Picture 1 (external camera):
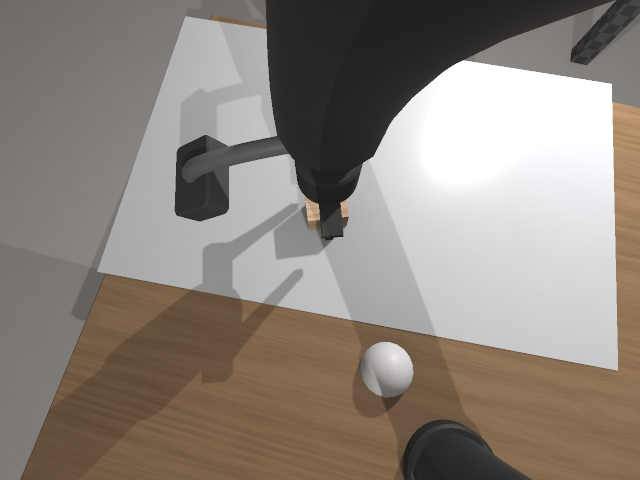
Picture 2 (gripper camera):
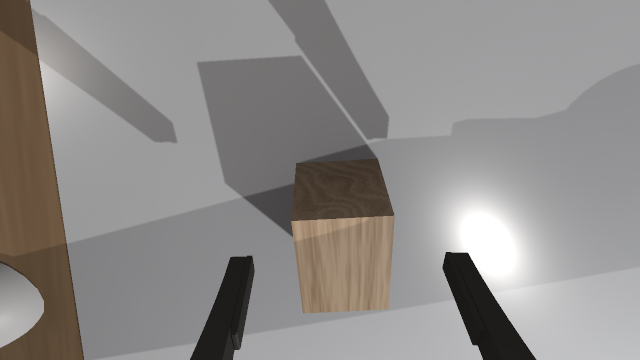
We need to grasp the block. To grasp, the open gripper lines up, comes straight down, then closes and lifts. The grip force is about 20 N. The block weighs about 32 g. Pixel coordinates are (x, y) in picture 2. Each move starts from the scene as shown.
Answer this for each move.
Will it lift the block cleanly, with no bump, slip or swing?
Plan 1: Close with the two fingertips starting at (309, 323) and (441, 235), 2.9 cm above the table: No.
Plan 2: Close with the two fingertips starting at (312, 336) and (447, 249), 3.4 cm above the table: No.
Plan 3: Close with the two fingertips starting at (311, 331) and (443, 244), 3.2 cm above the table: No.
